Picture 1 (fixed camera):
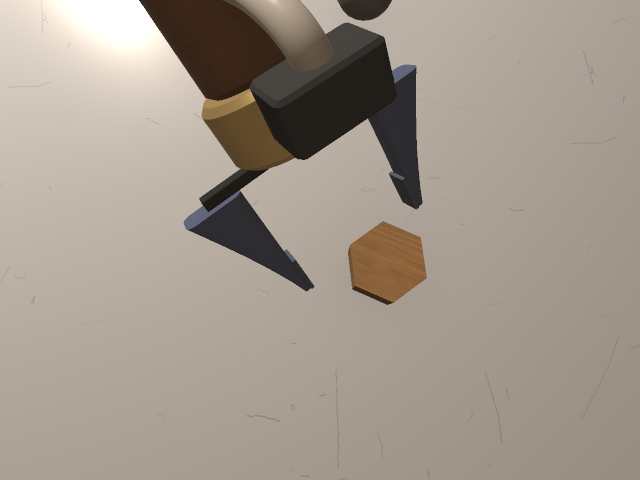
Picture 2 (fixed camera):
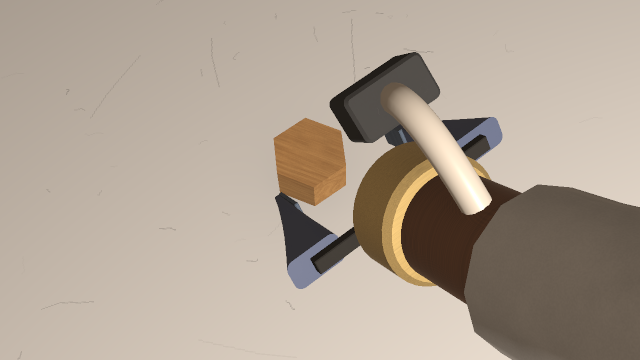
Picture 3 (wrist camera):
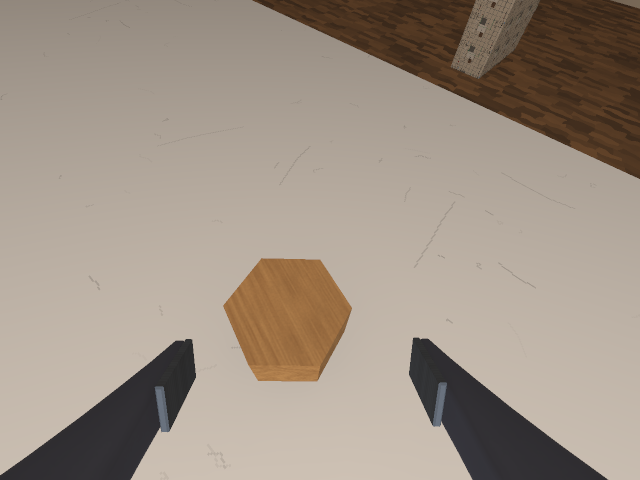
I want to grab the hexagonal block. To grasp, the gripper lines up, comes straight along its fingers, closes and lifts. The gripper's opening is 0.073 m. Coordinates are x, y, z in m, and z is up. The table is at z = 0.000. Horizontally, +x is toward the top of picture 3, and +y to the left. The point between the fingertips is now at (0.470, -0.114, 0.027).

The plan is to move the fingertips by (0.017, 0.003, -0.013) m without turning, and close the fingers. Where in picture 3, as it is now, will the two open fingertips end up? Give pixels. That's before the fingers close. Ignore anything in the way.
(205, 321) and (386, 321)

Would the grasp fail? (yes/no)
no

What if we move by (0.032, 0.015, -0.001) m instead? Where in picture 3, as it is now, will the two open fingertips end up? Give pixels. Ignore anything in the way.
(175, 272) and (360, 273)

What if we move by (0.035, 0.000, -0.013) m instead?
(221, 282) and (389, 282)

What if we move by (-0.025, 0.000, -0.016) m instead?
(191, 447) and (408, 442)

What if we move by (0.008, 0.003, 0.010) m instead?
(180, 324) and (405, 323)

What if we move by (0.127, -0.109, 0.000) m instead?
(437, 130) and (560, 133)
